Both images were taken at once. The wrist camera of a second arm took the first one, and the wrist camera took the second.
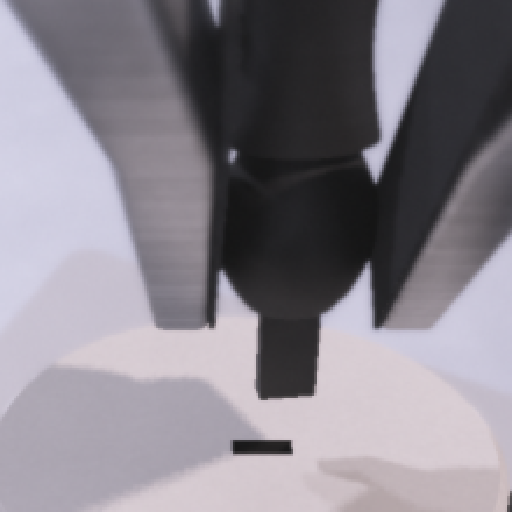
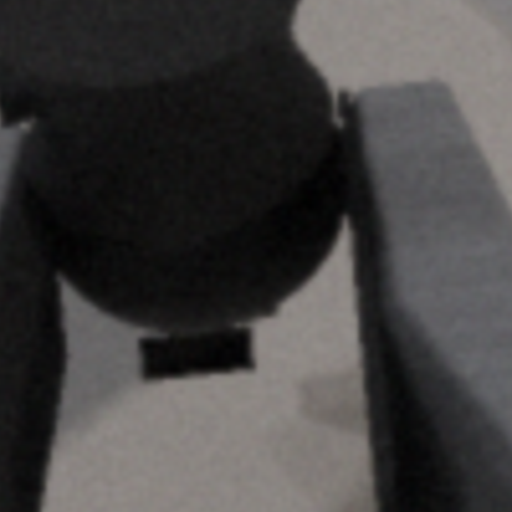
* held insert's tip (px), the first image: (284, 392)
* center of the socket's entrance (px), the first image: (262, 447)
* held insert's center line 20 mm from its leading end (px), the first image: (297, 187)
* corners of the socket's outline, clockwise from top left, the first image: (232, 440), (290, 440), (292, 454), (233, 454)
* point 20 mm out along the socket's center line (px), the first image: (272, 255)
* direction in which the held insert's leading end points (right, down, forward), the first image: [0.01, 0.84, 0.55]
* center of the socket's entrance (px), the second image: (197, 353)
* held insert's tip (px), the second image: (224, 310)
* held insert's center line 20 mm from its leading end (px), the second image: (190, 169)
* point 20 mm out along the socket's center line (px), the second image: (162, 216)
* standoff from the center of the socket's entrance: 6.2 mm
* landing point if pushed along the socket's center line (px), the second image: (232, 349)
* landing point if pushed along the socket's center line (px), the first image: (281, 447)
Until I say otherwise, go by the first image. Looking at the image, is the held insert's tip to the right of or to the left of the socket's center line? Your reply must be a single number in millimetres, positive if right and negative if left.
1.8
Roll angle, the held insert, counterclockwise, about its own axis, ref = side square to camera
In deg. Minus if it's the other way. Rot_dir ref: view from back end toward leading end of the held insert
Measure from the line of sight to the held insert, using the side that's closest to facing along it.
14
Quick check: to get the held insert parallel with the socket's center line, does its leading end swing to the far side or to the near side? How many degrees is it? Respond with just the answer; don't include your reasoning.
1 deg to the near side
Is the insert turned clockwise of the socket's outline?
No.
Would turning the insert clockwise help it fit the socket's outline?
Yes.
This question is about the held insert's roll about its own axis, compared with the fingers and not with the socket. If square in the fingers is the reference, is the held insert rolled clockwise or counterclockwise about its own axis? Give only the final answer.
counterclockwise
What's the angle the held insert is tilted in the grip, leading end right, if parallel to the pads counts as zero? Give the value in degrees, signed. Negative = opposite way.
0
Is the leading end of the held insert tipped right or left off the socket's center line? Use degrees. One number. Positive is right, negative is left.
0
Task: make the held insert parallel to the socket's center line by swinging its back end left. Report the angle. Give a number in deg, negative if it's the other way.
0
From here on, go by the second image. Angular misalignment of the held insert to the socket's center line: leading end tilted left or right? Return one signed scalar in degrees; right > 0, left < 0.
0
